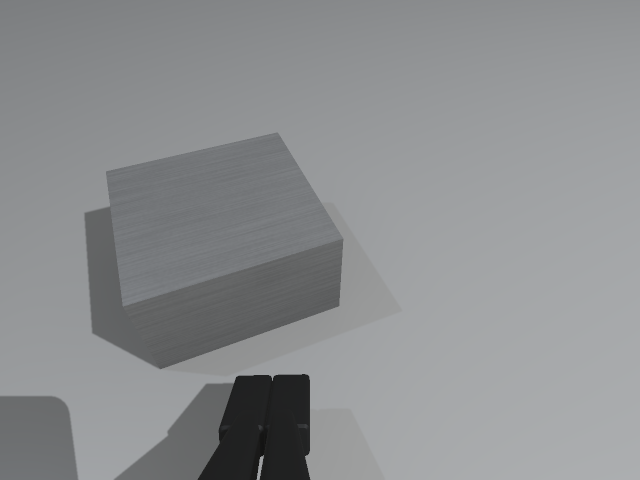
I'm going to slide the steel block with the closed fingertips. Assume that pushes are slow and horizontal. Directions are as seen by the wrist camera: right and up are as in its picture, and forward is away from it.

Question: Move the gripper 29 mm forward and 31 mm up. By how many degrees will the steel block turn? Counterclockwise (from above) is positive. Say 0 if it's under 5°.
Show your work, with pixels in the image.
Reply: The push goes from (273, 387) to (282, 253).
In the image, it goes mostly up.
The center of mass is at (224, 239).
The push's line passes right of the center of mass.
Pushing up, right of the center of mass, turns it counterclockwise.
Answer: 17
